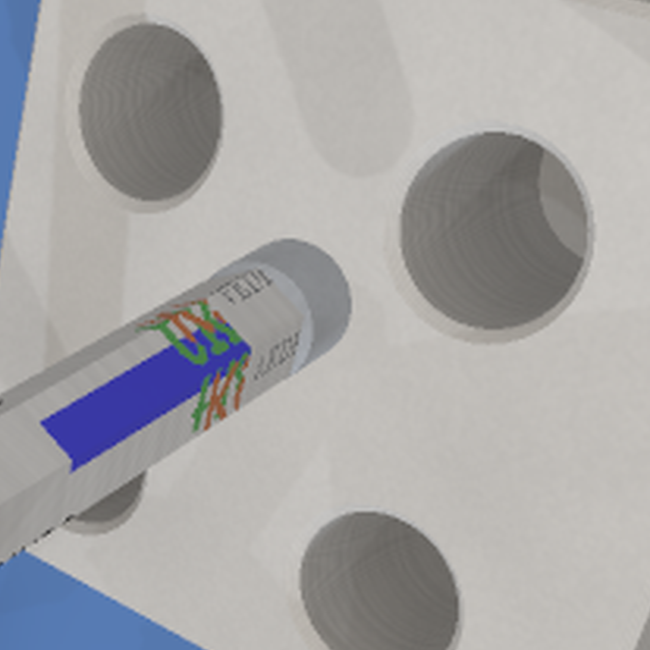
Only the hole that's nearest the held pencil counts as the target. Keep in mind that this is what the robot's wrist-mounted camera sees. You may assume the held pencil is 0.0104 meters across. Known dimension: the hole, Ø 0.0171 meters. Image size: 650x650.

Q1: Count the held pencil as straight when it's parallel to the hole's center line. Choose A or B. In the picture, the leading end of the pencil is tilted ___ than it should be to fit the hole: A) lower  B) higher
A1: B

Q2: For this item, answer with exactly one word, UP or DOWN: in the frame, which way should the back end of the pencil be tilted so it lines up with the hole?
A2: UP

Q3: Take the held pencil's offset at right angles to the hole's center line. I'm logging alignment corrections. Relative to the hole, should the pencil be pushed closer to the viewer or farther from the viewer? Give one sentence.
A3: It should be pushed closer to the viewer.

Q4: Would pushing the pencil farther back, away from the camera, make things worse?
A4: Yes

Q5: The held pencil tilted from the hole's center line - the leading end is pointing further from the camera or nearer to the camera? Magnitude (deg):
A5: Further, 3°

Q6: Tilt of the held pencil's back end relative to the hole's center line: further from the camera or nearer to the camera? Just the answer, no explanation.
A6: Nearer

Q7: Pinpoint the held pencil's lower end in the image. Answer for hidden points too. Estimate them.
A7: (298, 297)

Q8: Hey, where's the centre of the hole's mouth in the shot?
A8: (483, 234)

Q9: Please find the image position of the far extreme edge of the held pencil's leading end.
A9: (256, 313)

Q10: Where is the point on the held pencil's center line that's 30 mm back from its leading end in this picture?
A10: (102, 415)

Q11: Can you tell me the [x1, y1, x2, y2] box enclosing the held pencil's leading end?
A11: [252, 247, 345, 345]

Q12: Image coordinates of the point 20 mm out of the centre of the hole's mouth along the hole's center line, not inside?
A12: (358, 283)

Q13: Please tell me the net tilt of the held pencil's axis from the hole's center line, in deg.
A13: 7°
